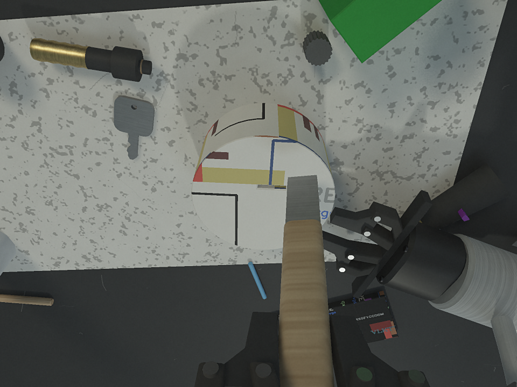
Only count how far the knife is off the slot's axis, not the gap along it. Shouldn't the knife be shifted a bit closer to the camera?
No
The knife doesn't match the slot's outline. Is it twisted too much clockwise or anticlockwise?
anticlockwise
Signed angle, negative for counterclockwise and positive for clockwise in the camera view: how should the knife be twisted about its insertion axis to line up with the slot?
11°
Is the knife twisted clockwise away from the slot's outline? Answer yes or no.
No
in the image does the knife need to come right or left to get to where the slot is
left
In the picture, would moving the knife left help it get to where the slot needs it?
Yes
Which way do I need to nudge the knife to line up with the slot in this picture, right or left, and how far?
Left, 18.9 mm
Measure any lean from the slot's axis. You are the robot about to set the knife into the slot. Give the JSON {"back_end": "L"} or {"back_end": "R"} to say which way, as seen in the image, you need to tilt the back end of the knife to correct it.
{"back_end": "R"}
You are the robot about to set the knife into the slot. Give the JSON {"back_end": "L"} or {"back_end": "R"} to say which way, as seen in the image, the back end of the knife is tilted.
{"back_end": "L"}
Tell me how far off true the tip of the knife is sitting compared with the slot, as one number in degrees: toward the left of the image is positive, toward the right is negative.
-4°
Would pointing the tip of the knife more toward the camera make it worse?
No
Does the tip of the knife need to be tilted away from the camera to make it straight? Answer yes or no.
no
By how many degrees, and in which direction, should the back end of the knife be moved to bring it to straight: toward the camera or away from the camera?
3°, away from the camera
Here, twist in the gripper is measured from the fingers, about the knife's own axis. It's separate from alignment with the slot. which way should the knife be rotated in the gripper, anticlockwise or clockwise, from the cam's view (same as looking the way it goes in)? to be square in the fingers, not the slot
clockwise
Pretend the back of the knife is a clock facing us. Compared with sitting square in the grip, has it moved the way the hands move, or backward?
It has moved backward, 11°.
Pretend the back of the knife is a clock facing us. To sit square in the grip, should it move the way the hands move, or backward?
It should move the way the hands move, 11°.
